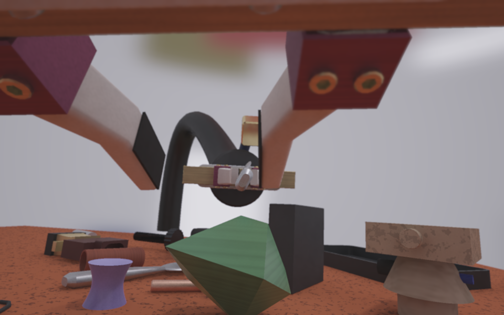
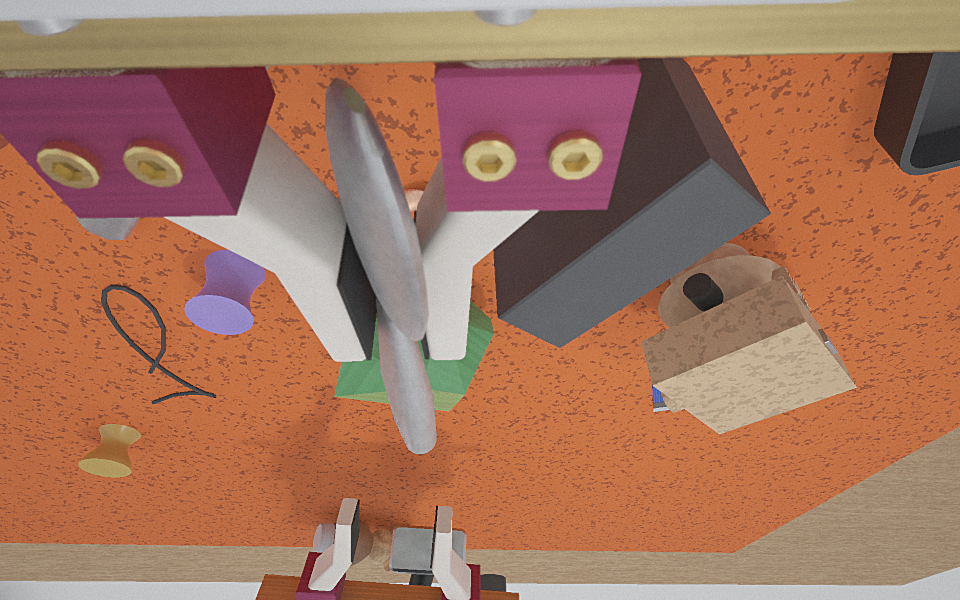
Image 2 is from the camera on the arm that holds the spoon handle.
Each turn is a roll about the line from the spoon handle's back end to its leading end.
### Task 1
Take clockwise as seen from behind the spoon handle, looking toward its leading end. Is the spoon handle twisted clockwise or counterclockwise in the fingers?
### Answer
counterclockwise
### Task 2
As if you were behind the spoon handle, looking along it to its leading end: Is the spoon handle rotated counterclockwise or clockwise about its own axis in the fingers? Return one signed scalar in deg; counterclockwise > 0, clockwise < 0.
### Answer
27
